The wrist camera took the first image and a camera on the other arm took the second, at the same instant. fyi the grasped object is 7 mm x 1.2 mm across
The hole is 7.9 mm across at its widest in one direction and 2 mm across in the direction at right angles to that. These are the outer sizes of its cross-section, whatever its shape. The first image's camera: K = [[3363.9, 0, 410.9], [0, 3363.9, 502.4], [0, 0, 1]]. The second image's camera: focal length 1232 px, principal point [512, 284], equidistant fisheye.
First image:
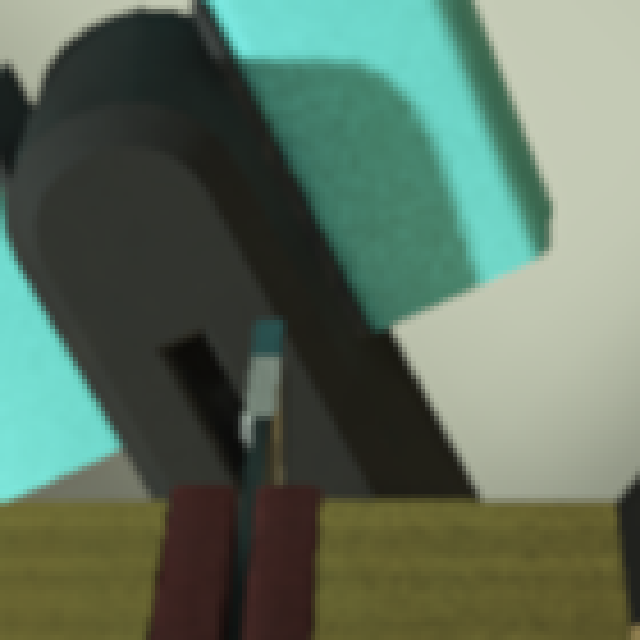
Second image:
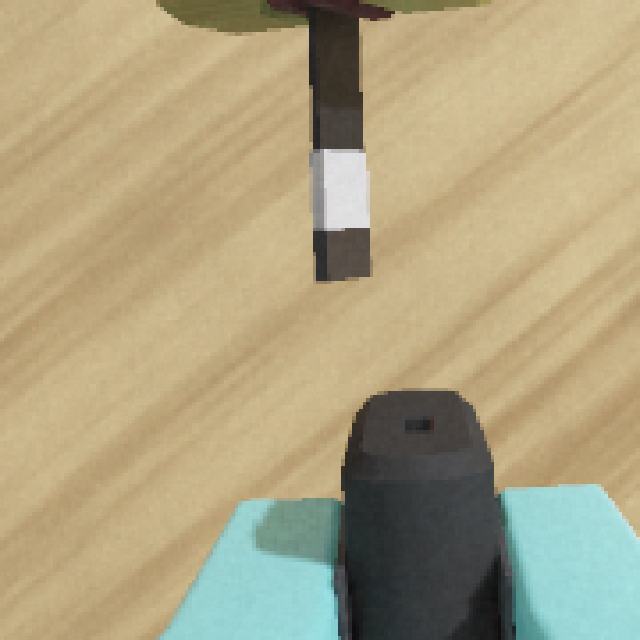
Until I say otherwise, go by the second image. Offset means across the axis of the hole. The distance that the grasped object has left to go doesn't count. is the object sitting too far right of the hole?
no
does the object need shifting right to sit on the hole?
yes
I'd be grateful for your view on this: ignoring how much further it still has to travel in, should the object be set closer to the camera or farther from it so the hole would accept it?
farther
